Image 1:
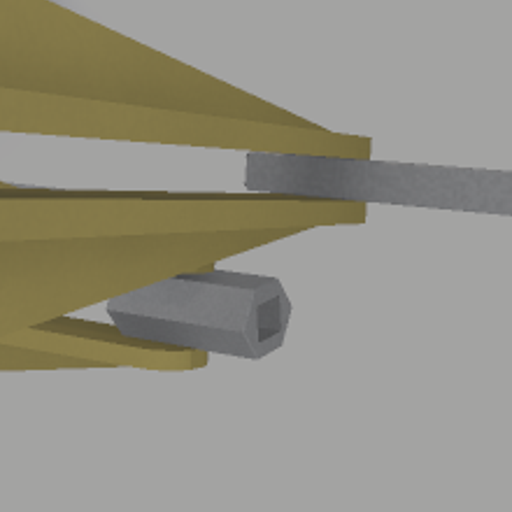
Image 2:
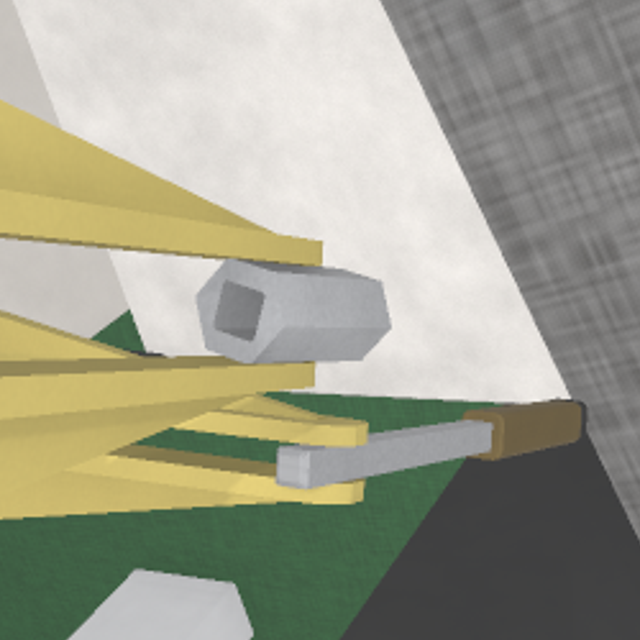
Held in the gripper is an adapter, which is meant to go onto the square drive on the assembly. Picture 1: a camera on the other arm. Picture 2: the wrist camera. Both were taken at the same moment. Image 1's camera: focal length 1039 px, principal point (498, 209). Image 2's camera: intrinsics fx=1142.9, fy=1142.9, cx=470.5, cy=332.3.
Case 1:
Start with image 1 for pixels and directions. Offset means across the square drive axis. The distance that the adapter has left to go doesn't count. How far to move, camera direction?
14.5 mm toward the camera.
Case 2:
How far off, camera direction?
14.5 mm too far from the camera.
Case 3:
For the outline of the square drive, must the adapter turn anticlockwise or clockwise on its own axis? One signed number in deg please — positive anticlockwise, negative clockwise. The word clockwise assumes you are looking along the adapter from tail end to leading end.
12
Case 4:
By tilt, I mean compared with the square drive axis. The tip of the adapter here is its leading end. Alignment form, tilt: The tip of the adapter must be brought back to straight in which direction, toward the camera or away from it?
The tip must be brought back 2° away from the camera.
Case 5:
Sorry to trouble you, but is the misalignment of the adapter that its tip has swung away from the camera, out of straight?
No
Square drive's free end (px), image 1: (253, 170)
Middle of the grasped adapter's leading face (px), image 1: (269, 318)
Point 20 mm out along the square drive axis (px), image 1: (152, 161)
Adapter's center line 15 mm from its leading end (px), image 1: (199, 307)
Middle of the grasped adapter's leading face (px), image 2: (352, 314)
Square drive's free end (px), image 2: (288, 468)
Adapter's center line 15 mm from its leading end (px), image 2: (300, 312)
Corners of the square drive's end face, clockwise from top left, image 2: (276, 450), (303, 454), (301, 486), (274, 482)
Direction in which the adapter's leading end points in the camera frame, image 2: [0.41, 0.00, 0.91]
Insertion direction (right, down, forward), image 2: [0.43, 0.01, 0.90]
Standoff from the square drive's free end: 2.7 mm
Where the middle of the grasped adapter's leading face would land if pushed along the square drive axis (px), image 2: (361, 314)
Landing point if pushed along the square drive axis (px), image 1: (282, 320)
